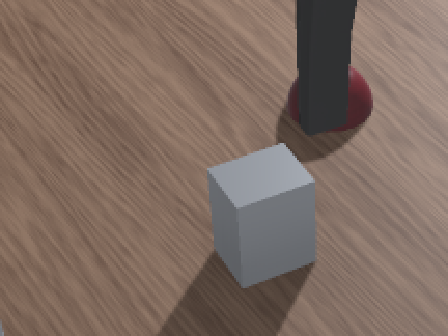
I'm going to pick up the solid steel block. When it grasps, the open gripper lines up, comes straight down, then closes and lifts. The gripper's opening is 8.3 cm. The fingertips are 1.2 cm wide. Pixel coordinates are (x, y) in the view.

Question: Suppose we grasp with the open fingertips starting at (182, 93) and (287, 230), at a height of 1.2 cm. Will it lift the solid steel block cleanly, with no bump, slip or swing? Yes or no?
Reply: No
